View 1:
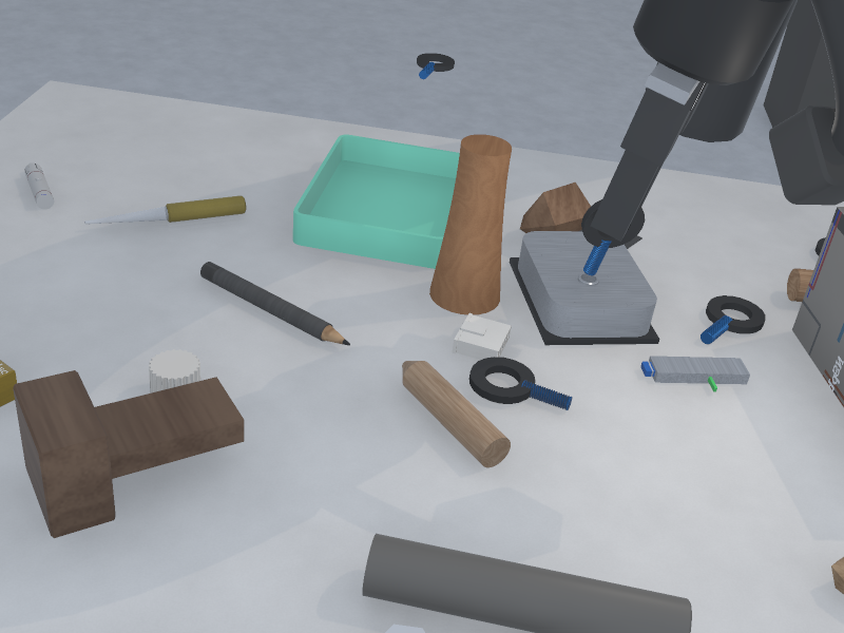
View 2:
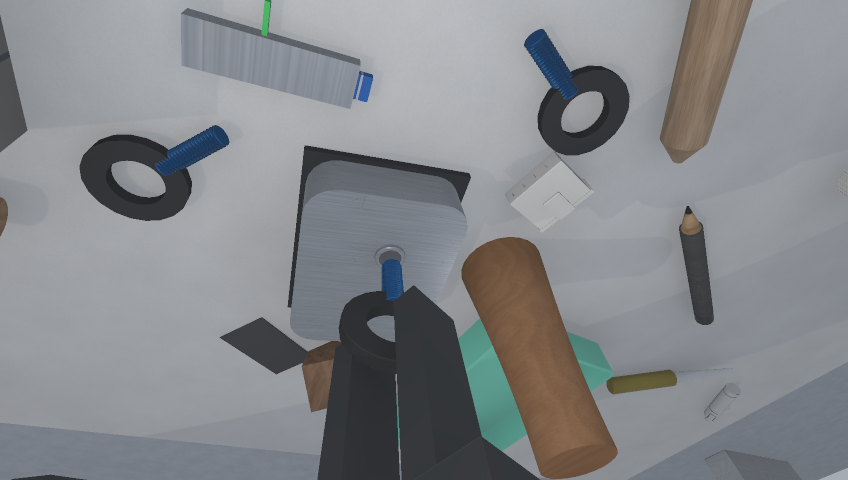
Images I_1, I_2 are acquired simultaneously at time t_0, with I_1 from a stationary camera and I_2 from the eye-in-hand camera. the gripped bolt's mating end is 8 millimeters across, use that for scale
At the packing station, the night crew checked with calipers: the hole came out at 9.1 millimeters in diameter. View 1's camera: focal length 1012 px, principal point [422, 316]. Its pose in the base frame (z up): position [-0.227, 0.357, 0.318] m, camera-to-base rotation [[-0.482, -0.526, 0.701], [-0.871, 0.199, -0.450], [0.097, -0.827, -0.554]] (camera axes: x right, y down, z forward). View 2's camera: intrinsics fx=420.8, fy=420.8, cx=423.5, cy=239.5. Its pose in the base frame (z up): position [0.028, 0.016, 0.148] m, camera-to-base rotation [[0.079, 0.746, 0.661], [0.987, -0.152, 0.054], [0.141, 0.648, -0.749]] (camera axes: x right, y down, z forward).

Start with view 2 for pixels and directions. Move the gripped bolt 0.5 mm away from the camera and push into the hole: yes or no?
No. That move goes the wrong way. Tilt the gripped bolt's tail end 2° right and 13° away from the camera, pivoting on its tip. Move the gripped bolt 0.5 mm toward the camera. Then push it straight in.
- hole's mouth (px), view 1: [588, 277]
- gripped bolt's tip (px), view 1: [589, 271]
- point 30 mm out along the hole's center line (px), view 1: [599, 232]
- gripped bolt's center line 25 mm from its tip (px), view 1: [605, 238]
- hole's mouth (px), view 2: [390, 259]
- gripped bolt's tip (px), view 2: [391, 267]
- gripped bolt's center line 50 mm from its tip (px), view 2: [395, 357]
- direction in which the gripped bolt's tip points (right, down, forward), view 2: [-0.09, -0.46, 0.88]
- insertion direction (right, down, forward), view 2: [-0.14, -0.65, 0.75]
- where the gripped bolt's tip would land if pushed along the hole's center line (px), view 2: [390, 259]
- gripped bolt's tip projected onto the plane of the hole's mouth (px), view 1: [588, 277]
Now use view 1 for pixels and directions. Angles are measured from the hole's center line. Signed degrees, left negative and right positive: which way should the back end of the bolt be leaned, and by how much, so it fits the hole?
-10°
